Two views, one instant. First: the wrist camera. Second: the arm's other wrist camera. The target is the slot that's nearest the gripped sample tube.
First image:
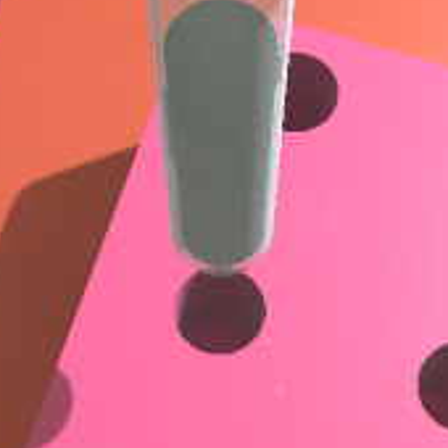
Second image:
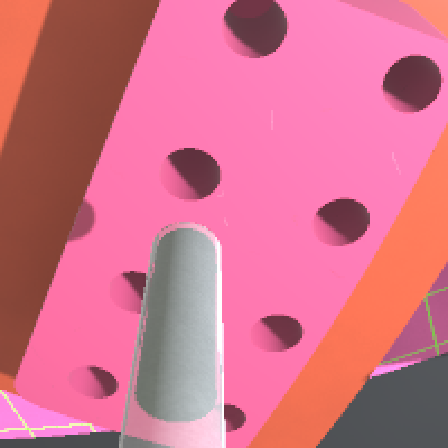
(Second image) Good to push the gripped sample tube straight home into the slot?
Not yet. Swing the gripped sample tube's tail end 4° away from the camera, pivoting on its tip. Move the gripped sample tube 0.6 mm left and 0.7 mm away from the camera. Then guide it straight in.
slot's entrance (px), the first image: (219,310)
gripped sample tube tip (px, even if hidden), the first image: (221,232)
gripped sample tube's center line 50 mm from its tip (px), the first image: (220,15)
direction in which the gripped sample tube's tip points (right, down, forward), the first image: [0.01, 0.31, 0.95]
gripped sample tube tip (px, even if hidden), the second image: (186,248)
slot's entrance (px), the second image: (189,174)
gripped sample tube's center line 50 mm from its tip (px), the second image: (174,421)
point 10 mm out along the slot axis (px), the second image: (188,194)
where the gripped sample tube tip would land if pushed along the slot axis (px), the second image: (192,172)
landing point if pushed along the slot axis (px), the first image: (223,306)
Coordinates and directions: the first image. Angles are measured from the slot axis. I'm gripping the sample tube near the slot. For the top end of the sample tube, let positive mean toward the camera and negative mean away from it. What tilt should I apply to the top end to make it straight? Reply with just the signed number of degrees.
4
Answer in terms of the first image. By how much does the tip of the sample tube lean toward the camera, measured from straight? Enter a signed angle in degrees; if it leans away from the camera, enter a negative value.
4°
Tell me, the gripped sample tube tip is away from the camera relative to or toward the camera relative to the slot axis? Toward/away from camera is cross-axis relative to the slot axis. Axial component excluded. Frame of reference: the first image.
away
